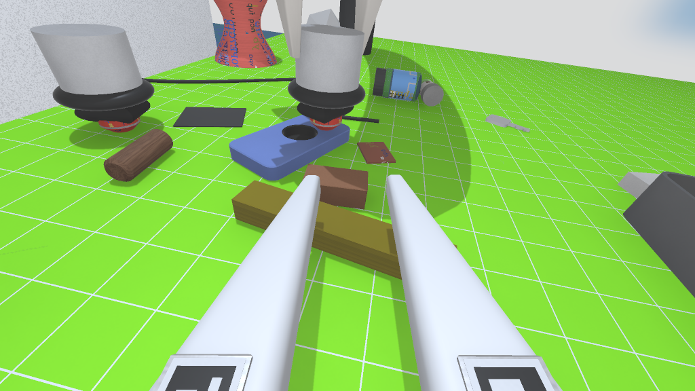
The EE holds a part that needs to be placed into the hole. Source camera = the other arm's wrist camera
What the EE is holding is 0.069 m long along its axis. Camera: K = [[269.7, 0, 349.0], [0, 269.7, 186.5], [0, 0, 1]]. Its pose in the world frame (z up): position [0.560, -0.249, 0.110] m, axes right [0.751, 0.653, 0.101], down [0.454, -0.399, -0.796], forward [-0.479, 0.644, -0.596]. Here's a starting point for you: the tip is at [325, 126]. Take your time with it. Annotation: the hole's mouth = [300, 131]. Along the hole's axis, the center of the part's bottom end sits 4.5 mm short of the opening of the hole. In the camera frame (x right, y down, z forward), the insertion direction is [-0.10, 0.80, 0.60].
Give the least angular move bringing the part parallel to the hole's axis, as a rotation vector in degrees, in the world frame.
[0, 1, 0]
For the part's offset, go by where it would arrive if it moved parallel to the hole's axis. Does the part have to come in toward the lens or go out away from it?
in
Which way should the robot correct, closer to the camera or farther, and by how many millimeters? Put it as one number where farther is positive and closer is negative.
-2.9 mm
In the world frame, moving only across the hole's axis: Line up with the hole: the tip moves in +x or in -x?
-x
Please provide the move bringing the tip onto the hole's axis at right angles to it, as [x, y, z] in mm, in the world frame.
[-11.9, -16.8, 0.0]
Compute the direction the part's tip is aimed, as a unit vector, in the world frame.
[0.01, 0.00, -1.00]
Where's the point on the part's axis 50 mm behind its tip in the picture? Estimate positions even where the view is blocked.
[328, 60]
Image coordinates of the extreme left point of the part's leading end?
[316, 126]
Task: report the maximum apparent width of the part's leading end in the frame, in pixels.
18 px
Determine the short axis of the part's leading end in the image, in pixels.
8 px
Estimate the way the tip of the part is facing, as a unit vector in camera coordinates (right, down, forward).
[-0.10, 0.80, 0.59]
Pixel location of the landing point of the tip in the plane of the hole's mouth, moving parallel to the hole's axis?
[325, 131]
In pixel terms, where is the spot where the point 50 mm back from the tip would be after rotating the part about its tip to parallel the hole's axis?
[328, 60]
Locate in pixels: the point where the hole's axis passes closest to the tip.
[299, 126]
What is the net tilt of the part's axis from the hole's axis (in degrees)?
1°
